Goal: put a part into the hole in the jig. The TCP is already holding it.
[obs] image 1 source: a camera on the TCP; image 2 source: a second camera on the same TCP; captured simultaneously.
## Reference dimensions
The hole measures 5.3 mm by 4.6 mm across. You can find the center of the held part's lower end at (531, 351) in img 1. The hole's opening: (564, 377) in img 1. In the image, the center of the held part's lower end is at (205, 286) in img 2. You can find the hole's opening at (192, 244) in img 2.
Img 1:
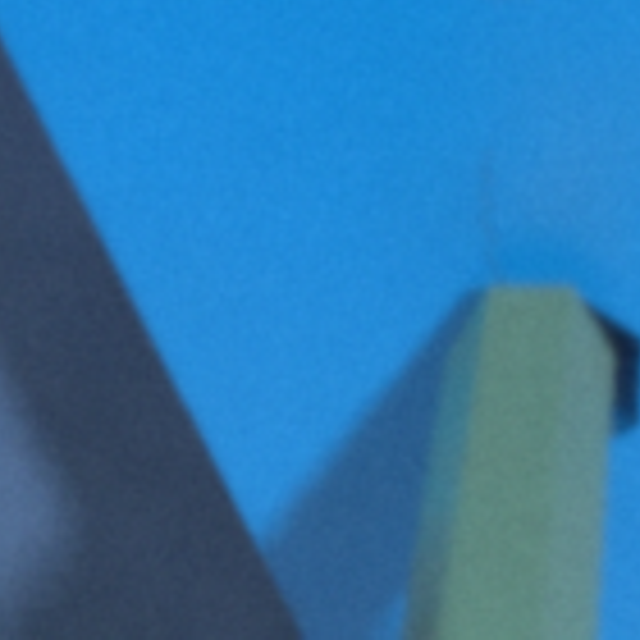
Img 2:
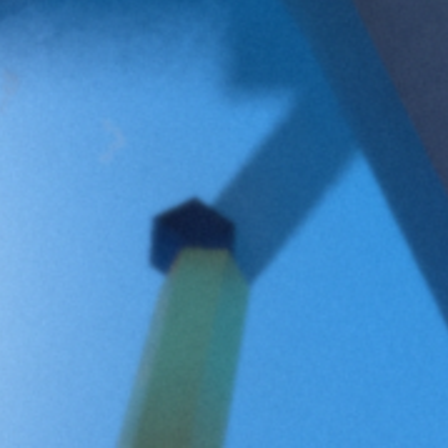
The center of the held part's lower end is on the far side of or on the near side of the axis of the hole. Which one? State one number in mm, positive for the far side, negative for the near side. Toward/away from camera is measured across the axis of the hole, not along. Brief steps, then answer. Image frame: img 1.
Img 1: tip at (531, 351), hole at (564, 377)
Img 2: tip at (205, 286), hole at (192, 244)
Let g be the gap along the axis, d the offset away from img 1's camera, and s the offset to the right in img 1
s ≈ -1.1 mm
In img 1 it looks -0.6 mm out along the axis: 0.45 g + 0.89 d + 0.01 s = -0.6
In img 2 it looks 1.9 mm out along the axis: 0.4 g - 0.91 d + 0.02 s = 1.9
Solving: g = 1.5 mm, d = -1.4 mm
=> -1.4

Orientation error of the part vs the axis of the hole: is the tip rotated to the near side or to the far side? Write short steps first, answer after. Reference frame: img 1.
Tip at (531, 351)
10 mm back along its center line: (511, 527)
If it were straight, that would be at (498, 535)
The difference has a component of 10.0 px to the near side
At about 37.18 px/mm, that's 10.0 / 37.18 = 0.3 mm
Its rear end leans asin(0.3 / 10) = 2° that way, so its tip points to the far side
=> far side

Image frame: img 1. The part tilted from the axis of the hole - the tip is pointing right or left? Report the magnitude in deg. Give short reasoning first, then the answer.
Tip at (531, 351)
10 mm back along its center line: (511, 527)
If it were straight, that would be at (498, 535)
The difference has a component of 11.1 px right
At about 38.07 px/mm, that's 11.1 / 38.07 = 0.3 mm
Its rear end leans asin(0.3 / 10) = 2° that way, so its tip points left
=> left, 2 deg
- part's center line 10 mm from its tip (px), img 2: (183, 384)
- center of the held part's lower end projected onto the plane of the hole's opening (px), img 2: (207, 272)
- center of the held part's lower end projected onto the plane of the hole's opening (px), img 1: (535, 326)

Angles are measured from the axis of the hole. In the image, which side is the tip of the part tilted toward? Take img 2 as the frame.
Right

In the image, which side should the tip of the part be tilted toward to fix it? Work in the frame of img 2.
Left
